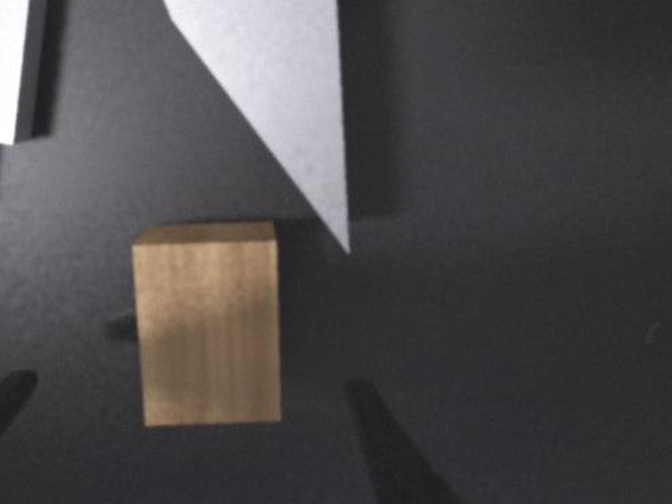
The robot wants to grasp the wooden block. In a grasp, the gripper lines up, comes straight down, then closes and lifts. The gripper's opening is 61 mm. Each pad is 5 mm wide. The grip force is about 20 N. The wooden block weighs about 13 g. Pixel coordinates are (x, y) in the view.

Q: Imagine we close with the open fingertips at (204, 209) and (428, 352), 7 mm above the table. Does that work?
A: No
